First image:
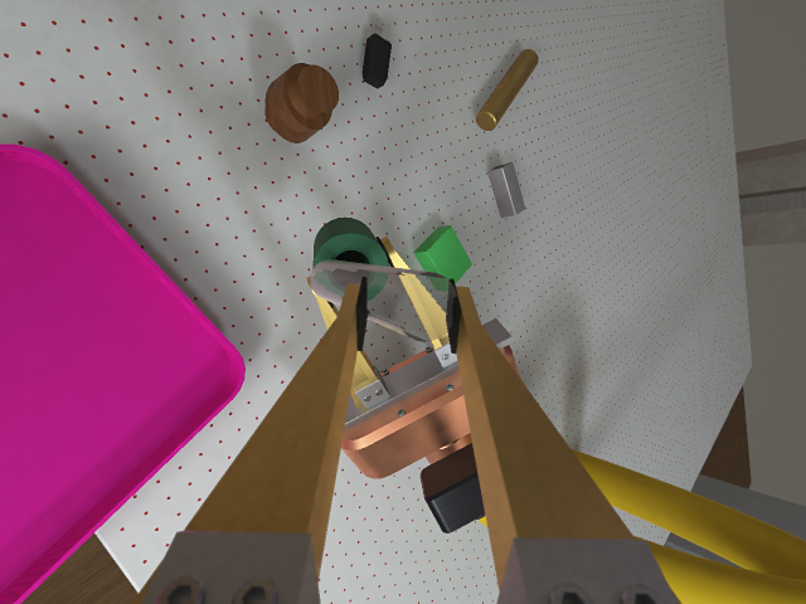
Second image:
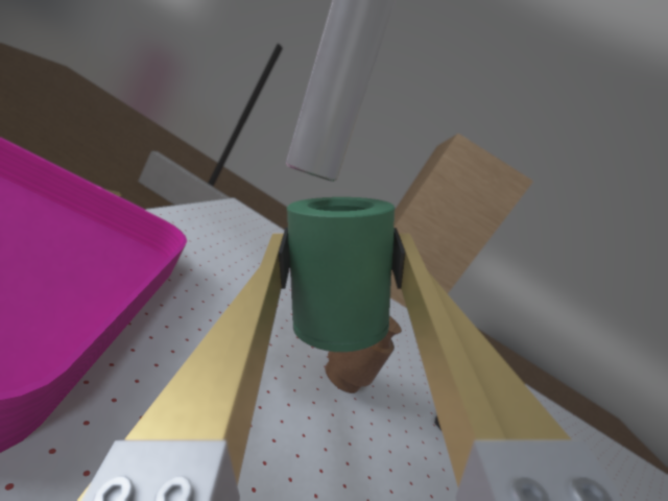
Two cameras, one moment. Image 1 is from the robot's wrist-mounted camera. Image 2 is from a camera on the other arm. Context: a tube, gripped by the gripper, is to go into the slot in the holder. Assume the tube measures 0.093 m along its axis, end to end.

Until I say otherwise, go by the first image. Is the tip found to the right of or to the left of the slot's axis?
left
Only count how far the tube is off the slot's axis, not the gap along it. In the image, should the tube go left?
No
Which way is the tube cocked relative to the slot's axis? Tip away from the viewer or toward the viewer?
away
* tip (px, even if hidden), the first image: [329, 279]
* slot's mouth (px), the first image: [351, 270]
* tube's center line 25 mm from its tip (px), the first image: [346, 284]
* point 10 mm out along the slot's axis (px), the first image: [353, 276]
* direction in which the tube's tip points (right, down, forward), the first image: [-0.44, -0.13, 0.89]
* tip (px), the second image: [311, 173]
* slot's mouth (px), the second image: [340, 204]
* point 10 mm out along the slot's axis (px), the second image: [340, 175]
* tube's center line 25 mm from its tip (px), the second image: [333, 100]
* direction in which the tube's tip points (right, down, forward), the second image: [-0.31, 0.92, 0.23]
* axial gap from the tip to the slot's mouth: 10.2 mm
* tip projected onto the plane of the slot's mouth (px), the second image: [311, 203]
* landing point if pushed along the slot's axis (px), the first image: [329, 273]
